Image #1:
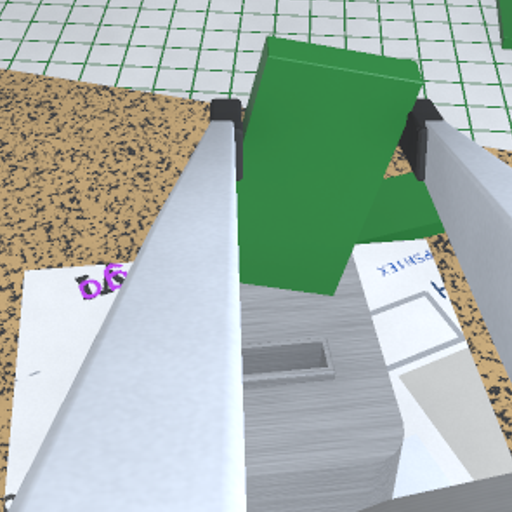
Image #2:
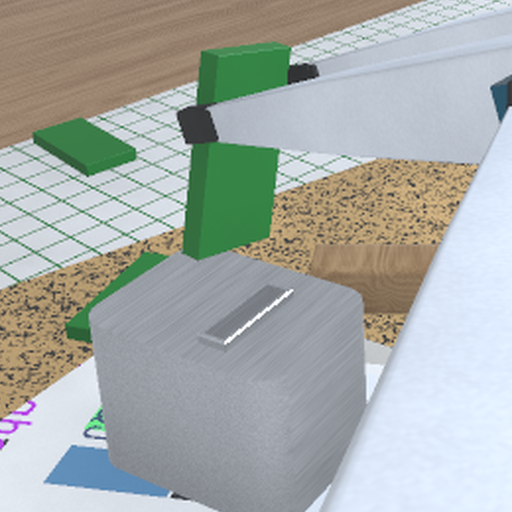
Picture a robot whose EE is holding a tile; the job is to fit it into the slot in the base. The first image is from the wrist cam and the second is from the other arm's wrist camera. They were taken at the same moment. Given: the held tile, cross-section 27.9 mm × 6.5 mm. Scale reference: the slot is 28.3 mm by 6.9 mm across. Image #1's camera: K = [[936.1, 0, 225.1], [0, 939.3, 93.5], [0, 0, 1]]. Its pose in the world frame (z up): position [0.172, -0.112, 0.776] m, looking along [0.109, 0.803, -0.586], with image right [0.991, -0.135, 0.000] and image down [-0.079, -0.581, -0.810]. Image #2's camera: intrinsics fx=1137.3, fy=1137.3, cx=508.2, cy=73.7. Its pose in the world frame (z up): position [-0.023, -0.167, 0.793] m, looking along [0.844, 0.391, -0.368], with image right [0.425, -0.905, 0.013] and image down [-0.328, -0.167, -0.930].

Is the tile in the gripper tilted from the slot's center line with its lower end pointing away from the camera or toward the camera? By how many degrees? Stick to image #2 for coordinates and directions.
toward, 6 deg
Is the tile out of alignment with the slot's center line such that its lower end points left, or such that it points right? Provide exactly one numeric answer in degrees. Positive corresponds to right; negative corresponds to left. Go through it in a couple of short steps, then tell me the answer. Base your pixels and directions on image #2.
Lower end at (226, 245)
50 mm back along its center line: (244, 76)
If it were straight, that would be at (212, 83)
The difference has a component of 32.8 px right
At about 3.78 px/mm, that's 32.8 / 3.78 = 8.7 mm
Its back end leans asin(8.7 / 50) = 10° that way, so its lower end points left
Final answer: -10
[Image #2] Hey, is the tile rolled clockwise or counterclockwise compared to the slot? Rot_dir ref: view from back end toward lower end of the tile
clockwise
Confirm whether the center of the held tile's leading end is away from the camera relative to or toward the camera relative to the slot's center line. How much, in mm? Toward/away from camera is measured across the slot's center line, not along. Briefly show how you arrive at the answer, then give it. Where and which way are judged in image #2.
Image #2: lower end at (226, 245), slot at (246, 310)
Image #1: lower end at (268, 275), slot at (261, 359)
Let g be the gap along the axis, d the offset away from image #2's camera, and s the offset to the right in image #2
s ≈ -3.8 mm
In image #2 it looks 19.0 mm out along the axis: 0.84 g + 0.54 d = 19.0
In image #1 it looks 1.0 mm across the axis (right is positive): 0.62 d + 0.78 s = 1.0
Solving: g = 18.5 mm, d = 6.4 mm
Final answer: away, 6.4 mm
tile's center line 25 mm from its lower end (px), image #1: (297, 192)
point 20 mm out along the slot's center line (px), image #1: (263, 297)
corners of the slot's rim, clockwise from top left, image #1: (195, 352), (322, 341), (328, 367), (197, 378)
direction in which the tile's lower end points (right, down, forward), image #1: [-0.20, 0.77, 0.60]
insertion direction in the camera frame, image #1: [0.00, 0.81, 0.59]
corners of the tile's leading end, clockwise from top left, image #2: (181, 253), (253, 230), (269, 237), (198, 261)
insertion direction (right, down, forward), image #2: [-0.01, 0.93, 0.37]
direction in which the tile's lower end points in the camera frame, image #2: [-0.15, 0.96, 0.22]
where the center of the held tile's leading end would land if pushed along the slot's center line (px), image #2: (231, 300)
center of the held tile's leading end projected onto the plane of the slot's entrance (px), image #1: (266, 333)
